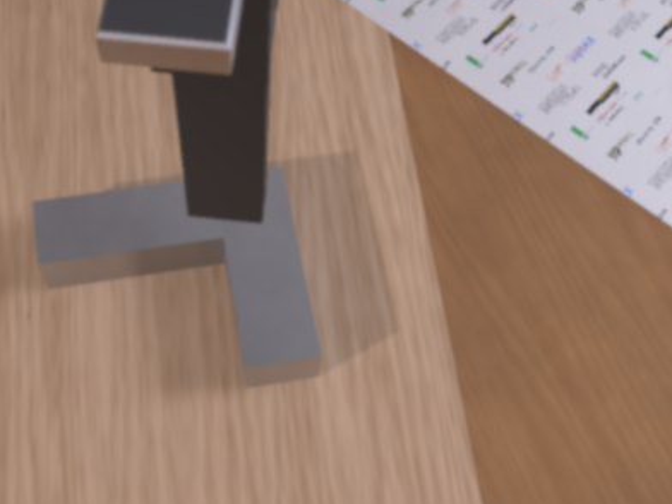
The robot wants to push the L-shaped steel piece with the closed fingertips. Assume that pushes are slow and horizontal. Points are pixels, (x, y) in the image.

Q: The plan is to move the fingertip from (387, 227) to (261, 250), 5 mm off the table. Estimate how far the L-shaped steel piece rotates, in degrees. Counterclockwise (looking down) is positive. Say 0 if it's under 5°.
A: 0

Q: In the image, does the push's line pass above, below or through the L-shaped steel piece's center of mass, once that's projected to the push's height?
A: Through it

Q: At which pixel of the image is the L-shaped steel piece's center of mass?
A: (201, 255)

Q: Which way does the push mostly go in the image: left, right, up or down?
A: left
